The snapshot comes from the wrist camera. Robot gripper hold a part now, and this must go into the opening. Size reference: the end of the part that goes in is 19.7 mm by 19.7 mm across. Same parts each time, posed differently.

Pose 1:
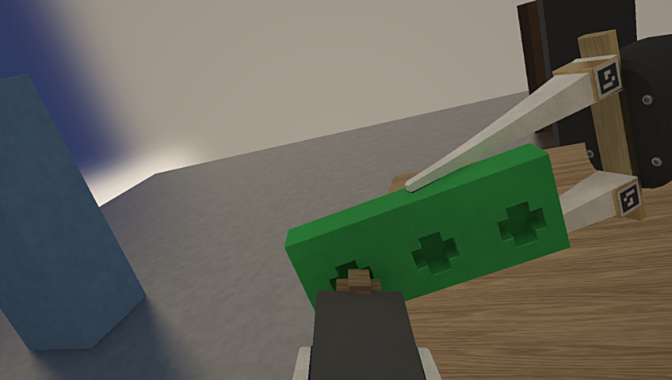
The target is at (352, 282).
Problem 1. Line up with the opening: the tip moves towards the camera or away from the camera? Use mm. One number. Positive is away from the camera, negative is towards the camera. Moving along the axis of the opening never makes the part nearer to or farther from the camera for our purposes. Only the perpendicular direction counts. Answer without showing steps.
-1
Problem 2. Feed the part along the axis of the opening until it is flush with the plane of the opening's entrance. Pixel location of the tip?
(357, 282)
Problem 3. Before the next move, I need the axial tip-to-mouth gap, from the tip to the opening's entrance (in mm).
4

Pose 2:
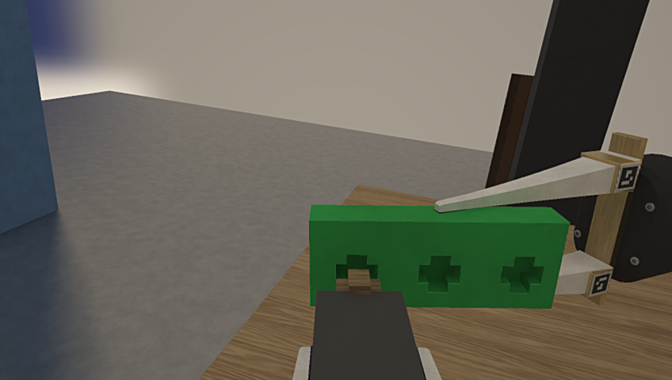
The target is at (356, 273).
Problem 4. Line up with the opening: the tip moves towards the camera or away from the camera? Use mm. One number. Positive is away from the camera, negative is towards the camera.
0
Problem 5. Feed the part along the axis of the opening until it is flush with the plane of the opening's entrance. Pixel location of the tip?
(356, 273)
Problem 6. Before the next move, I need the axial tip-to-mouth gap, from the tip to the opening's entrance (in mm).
12

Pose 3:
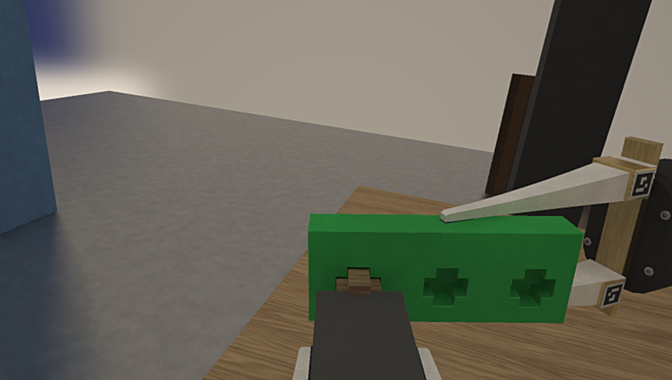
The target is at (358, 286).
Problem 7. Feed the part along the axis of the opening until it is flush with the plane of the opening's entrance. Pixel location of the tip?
(357, 286)
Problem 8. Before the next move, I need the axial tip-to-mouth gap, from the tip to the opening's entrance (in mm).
0

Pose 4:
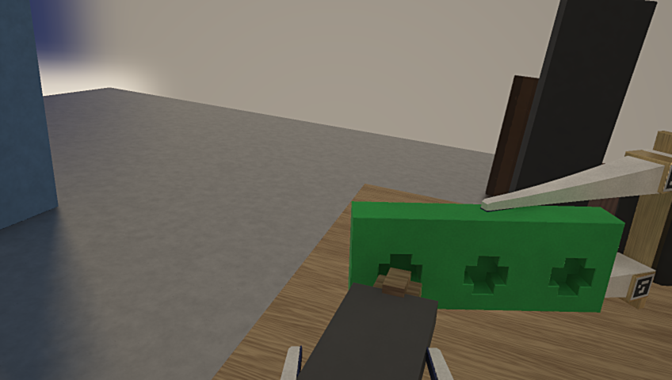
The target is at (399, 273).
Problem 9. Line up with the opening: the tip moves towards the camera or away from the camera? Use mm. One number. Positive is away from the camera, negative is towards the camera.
-2
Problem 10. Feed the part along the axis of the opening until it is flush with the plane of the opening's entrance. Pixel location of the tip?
(397, 278)
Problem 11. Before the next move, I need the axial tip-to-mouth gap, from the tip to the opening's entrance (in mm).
7

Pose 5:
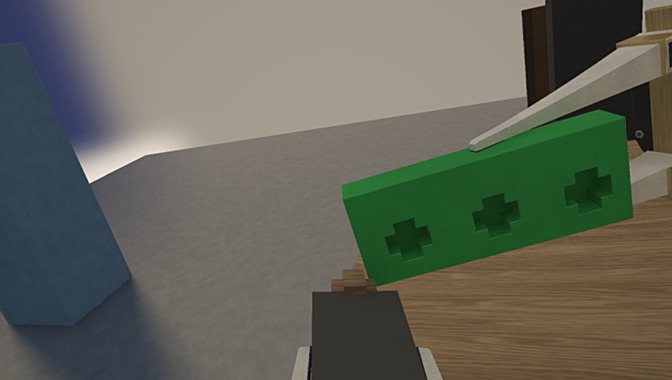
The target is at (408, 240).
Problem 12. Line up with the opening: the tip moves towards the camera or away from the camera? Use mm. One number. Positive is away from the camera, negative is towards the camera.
-16
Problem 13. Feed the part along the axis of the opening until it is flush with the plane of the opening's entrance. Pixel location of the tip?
(352, 281)
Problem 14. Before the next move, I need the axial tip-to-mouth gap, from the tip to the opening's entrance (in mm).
5

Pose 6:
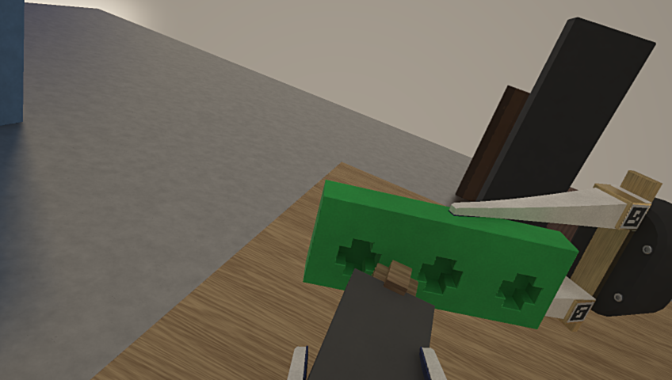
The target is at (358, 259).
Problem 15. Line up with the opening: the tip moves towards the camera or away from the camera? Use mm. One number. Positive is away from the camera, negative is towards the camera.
-6
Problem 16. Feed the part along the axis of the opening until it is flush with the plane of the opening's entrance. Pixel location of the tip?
(391, 265)
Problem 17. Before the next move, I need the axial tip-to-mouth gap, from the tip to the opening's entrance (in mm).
11

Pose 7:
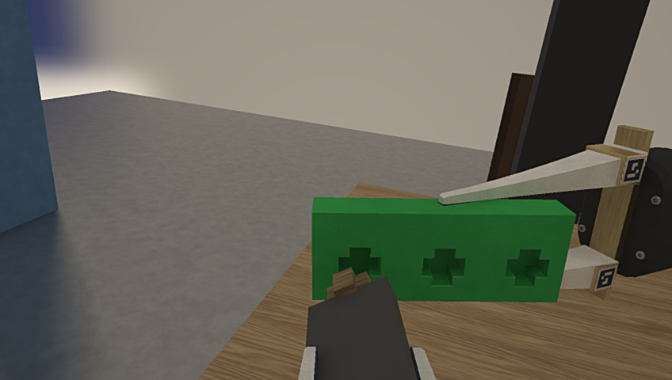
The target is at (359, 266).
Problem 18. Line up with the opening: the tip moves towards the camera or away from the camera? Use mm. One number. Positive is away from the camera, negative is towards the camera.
-4
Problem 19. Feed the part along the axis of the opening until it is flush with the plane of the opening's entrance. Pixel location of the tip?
(349, 274)
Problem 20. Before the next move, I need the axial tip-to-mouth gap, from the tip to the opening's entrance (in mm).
11

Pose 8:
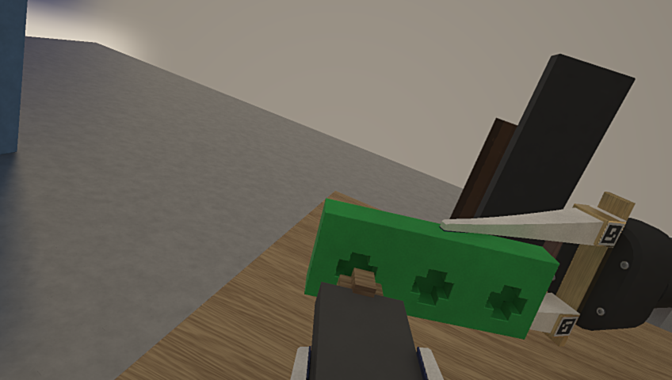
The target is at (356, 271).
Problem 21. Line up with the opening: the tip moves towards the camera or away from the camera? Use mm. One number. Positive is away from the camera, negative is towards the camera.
3
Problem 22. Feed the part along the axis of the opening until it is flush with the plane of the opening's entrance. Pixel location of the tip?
(355, 266)
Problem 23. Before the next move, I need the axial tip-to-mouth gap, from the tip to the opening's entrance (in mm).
20
